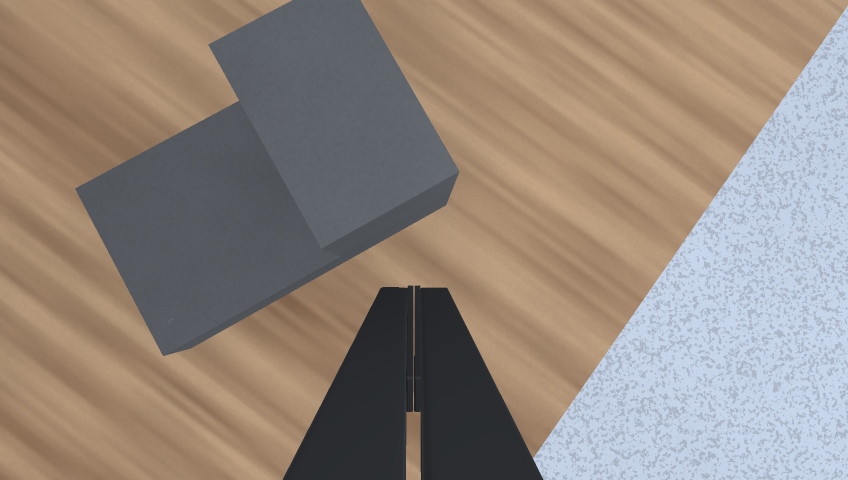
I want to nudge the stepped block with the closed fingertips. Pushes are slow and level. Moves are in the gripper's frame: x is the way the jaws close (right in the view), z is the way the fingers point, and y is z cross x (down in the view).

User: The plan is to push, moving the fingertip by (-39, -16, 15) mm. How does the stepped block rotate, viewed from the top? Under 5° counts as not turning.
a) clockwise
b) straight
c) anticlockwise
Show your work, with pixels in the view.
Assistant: The push goes from (414, 302) to (262, 216).
In the view, it goes mostly left.
The center of mass is at (297, 172). Projected to the push's height, it's at (301, 175).
The push's line passes below the center of mass.
Pushing left, below the center of mass, turns it clockwise.
Answer: a
